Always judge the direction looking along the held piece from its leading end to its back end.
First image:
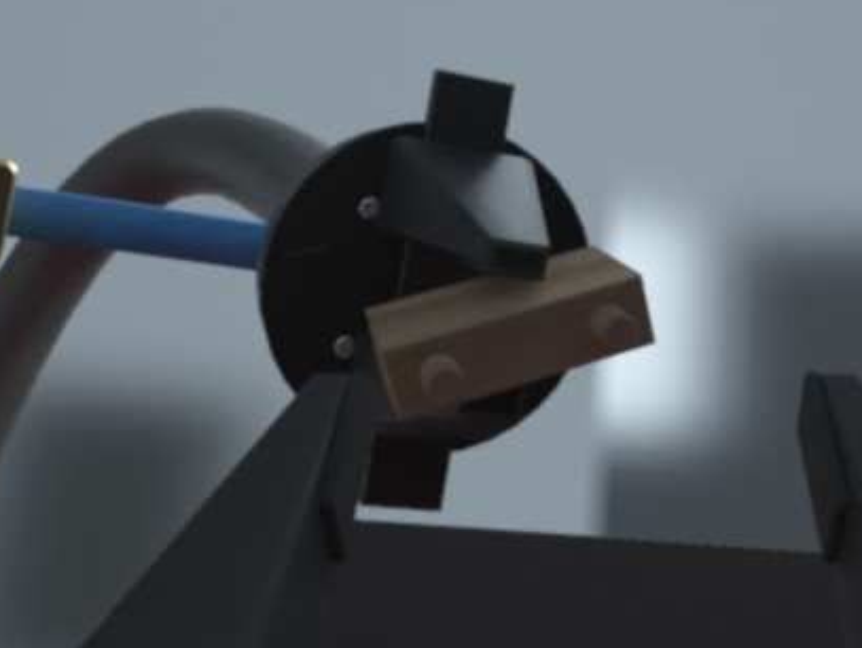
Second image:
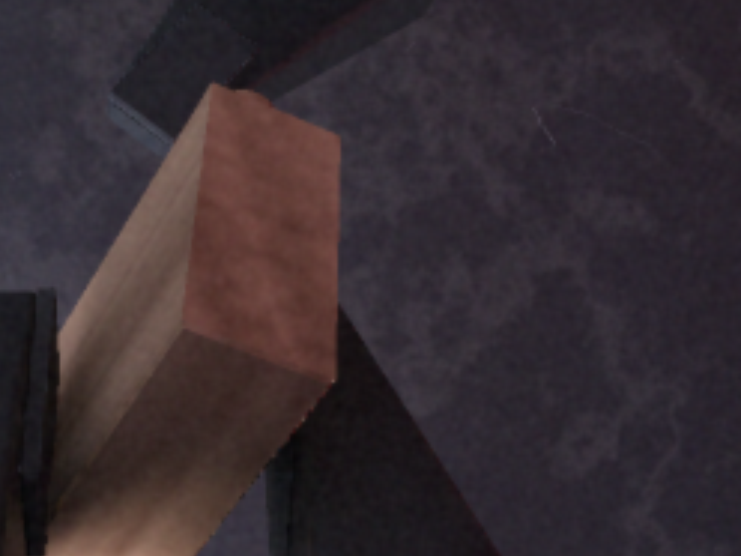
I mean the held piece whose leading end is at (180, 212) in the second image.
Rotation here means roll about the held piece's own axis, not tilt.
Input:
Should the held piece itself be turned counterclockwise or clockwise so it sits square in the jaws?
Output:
clockwise
